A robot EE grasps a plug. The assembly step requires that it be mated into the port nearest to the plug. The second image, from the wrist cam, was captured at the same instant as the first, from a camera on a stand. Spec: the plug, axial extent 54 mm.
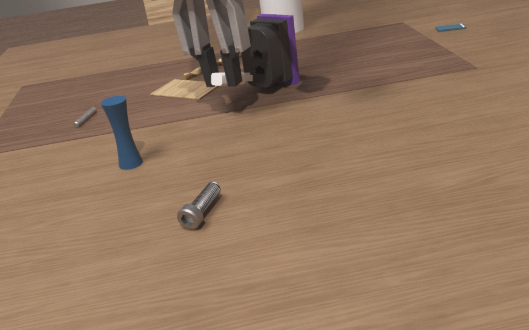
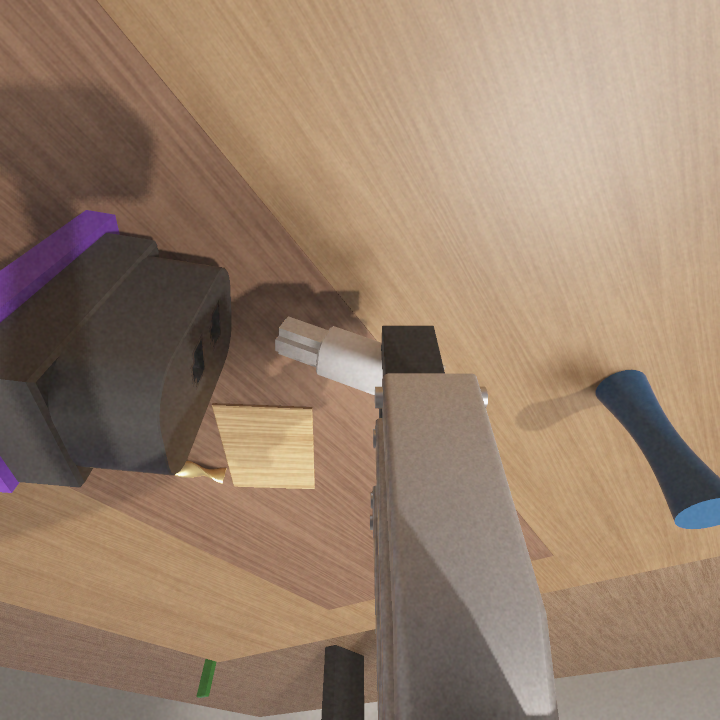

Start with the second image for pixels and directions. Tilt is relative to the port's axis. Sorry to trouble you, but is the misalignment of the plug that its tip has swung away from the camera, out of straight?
Yes
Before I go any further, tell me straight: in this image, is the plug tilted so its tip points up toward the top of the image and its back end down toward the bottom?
Yes
